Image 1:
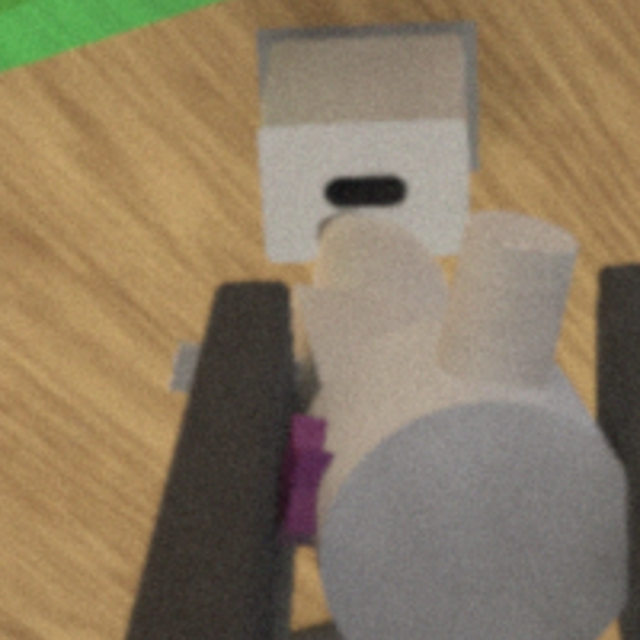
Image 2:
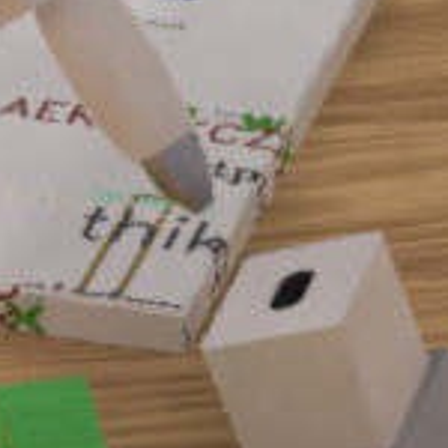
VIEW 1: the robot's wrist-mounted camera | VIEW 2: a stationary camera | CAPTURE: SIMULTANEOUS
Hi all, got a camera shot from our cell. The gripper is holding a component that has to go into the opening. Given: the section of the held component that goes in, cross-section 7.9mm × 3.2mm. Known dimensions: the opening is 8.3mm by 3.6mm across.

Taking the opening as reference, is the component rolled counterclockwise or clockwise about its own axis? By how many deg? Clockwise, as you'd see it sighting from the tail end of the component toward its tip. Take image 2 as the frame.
Clockwise, 16 deg
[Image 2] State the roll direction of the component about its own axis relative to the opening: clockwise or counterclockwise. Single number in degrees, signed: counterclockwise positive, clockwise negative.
-16
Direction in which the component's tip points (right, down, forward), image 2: [0.55, 0.83, 0.04]
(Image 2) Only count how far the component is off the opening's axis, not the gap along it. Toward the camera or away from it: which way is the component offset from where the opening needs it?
Away
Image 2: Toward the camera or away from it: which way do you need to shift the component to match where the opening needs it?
Toward
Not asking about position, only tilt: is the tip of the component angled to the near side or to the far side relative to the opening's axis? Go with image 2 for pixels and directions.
Near side
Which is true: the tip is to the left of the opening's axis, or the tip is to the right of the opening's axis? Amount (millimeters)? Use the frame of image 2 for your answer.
Left, 5 mm
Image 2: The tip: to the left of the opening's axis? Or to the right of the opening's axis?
Left
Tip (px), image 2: (204, 208)
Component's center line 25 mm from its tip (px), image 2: (79, 15)
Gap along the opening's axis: 12 mm
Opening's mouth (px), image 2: (291, 289)
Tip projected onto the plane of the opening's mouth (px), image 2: (241, 302)
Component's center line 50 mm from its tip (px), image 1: (456, 479)
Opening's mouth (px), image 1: (365, 191)
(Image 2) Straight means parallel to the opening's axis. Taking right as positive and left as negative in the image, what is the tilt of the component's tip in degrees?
11°
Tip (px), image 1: (352, 218)
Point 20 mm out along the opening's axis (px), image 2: (230, 130)
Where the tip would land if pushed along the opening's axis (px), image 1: (356, 144)
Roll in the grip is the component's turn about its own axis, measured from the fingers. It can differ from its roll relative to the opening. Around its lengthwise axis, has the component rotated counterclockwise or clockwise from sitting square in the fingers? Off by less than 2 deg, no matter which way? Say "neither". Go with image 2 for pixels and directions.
Clockwise
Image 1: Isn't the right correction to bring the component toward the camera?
No
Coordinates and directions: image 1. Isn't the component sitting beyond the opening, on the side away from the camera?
No
